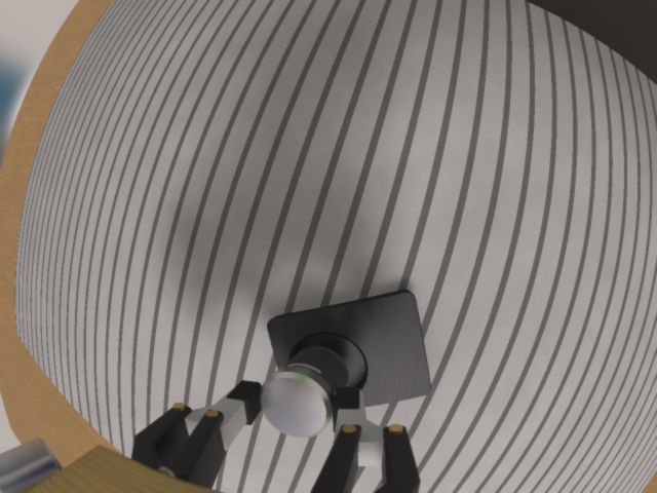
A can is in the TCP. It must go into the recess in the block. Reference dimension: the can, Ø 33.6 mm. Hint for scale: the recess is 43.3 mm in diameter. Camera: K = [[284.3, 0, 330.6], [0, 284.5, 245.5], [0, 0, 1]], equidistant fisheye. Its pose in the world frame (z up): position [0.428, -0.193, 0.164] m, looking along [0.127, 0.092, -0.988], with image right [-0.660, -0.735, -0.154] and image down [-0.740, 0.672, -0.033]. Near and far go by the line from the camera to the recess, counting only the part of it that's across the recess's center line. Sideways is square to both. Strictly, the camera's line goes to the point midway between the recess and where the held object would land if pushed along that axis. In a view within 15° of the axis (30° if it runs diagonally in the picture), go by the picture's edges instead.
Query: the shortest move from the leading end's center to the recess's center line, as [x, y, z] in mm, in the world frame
[-2.0, -2.8, 0.0]
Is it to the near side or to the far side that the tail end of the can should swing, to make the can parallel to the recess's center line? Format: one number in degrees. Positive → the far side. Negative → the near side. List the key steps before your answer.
Leading end at (320, 373)
30 mm back along its center line: (303, 395)
If it were straight, that would be at (308, 397)
The difference has a component of 0.0 px to the far side
At about 1.75 px/mm, that's 0.0 / 1.75 = 0.0 mm
Its tail end leans asin(0.0 / 30) = 0° that way
Answer: 0
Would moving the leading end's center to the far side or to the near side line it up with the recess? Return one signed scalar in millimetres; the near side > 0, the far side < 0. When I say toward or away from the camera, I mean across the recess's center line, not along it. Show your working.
Leading end at (320, 373), recess at (327, 370)
Gap along the axis ≈ 4.1 mm
Pushed straight in, it lands at (321, 370)
Its miss has a component of 2.5 px to the far side
Scale that way ≈ 1.53 px/mm
Offset = 2.5 / 1.53 = 1.6 mm
Answer: 1.6
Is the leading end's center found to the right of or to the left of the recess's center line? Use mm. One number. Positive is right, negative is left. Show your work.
Leading end at (320, 373), recess at (327, 370)
Gap along the axis ≈ 4.1 mm
Pushed straight in, it lands at (321, 370)
Its miss has a component of 5.1 px left
Scale that way ≈ 1.73 px/mm
Offset = 5.1 / 1.73 = 2.9 mm
Answer: -2.9
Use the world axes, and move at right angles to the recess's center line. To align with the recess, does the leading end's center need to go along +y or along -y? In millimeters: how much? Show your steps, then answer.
Move right ≈ 3.0 mm, along [-0.90, -0.43, 0.00]
Move to the far side ≈ -1.7 mm, along [-0.43, 0.90, 0.00]
y: 3.0 × -0.43 + -1.7 × 0.9 = -2.8 mm
Answer: 2.8 mm -y
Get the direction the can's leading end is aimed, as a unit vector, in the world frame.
[-0.08, -0.04, -1.00]
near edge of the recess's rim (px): (341, 338)
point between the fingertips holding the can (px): (298, 398)
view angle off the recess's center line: 25°
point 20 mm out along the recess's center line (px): (320, 384)
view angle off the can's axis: 27°
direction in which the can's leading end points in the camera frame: [0.23, 0.06, 0.97]
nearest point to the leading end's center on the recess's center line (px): (326, 372)
